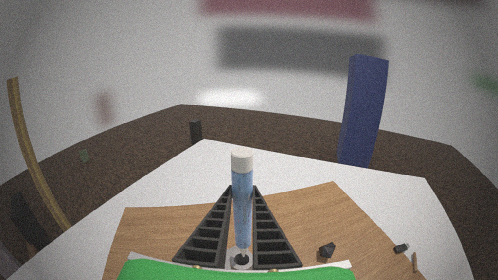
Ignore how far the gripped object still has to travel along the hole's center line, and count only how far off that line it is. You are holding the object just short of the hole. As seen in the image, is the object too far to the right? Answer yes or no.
Yes
